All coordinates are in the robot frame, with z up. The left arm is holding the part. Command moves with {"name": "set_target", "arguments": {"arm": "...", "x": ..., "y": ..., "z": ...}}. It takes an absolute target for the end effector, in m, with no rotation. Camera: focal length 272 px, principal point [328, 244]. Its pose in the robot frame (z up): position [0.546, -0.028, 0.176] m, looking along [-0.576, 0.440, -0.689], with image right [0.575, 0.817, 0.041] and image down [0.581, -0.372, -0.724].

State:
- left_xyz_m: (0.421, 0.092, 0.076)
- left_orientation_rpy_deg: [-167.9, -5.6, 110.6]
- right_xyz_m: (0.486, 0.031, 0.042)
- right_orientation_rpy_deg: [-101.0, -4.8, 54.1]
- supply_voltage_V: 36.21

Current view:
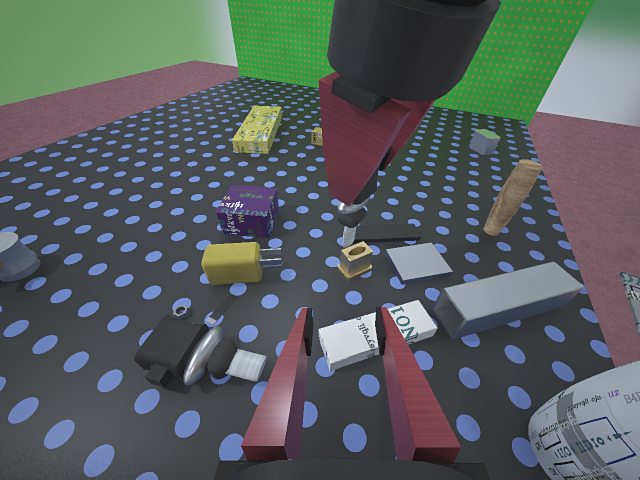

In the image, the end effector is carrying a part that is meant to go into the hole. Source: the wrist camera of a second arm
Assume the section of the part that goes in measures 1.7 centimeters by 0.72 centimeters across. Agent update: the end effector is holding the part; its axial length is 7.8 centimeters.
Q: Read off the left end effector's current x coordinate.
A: 0.421

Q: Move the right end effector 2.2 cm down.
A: {"name": "set_target", "arguments": {"arm": "right", "x": 0.486, "y": 0.031, "z": 0.020}}
